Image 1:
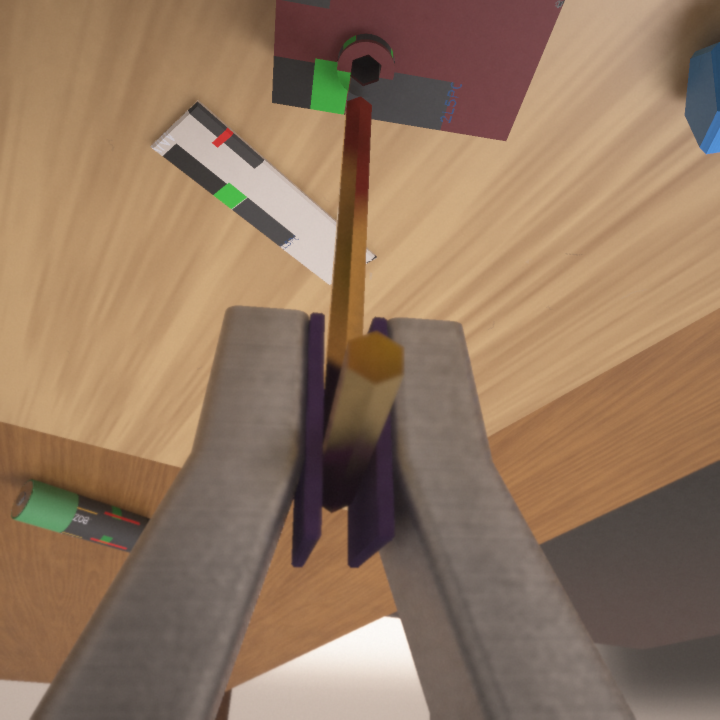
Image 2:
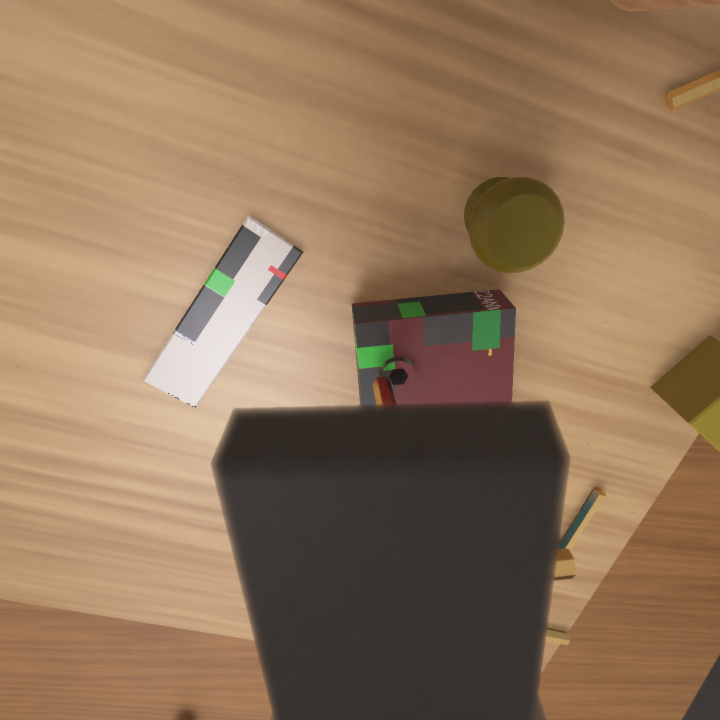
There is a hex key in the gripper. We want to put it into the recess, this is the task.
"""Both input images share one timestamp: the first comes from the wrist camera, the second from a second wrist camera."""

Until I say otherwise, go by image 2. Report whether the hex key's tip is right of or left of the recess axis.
left
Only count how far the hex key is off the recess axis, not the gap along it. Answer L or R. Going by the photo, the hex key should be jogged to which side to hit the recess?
R
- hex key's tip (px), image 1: (358, 108)
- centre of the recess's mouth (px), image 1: (365, 70)
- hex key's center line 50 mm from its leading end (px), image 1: (345, 329)
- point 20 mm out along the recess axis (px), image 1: (362, 140)
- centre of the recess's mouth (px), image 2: (398, 376)
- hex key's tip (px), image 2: (381, 383)
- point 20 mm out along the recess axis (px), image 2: (408, 413)
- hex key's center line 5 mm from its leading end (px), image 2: (383, 392)
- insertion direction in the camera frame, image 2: [-0.08, -0.43, 0.90]
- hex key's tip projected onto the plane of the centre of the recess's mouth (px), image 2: (380, 377)
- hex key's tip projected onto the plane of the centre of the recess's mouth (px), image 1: (359, 97)
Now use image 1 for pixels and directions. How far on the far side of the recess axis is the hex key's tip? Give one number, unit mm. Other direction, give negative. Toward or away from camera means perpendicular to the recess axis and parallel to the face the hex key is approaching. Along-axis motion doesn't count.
5
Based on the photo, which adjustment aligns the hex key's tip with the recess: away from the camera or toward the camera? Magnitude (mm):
toward, 5 mm
